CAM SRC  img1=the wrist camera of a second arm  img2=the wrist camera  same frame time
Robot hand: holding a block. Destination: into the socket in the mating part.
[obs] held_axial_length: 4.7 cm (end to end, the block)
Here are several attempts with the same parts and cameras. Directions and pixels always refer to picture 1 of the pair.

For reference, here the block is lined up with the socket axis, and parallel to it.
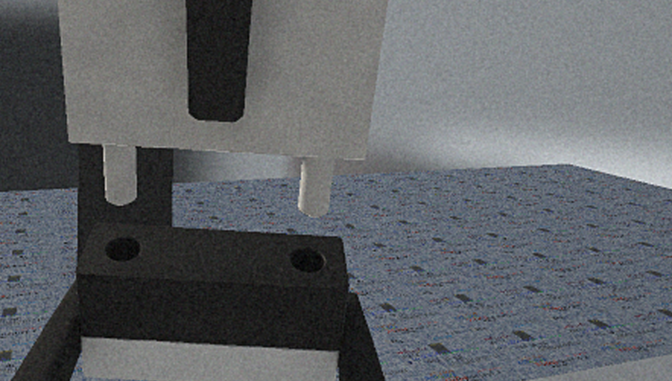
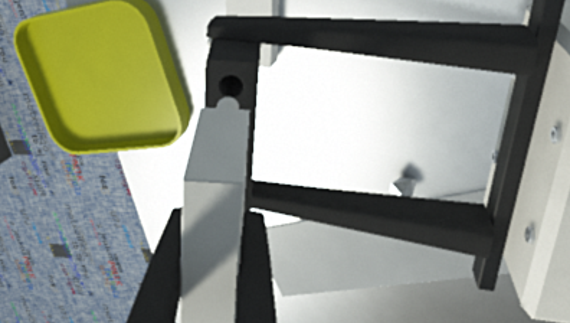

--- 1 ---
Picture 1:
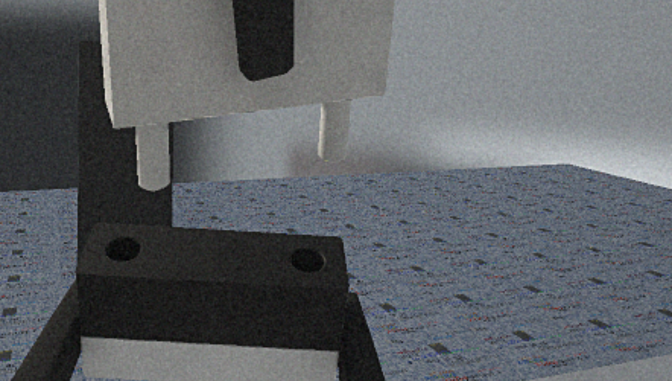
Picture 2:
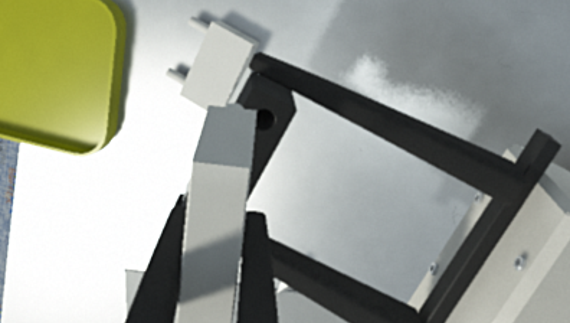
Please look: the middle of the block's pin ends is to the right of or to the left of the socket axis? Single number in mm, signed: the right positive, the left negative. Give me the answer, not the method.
+5.7
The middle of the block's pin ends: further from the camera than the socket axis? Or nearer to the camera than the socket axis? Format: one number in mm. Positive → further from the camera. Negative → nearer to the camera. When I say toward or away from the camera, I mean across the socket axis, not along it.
+5.6
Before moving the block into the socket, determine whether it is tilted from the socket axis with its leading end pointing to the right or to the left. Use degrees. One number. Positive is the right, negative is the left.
+2
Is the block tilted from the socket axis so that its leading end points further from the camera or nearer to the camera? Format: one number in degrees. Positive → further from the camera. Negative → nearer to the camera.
-3
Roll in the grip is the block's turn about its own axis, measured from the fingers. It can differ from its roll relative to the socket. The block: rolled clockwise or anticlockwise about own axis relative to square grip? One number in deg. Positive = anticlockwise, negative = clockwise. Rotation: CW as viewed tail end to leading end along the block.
-3
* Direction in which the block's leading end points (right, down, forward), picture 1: [-0.03, 0.93, 0.36]
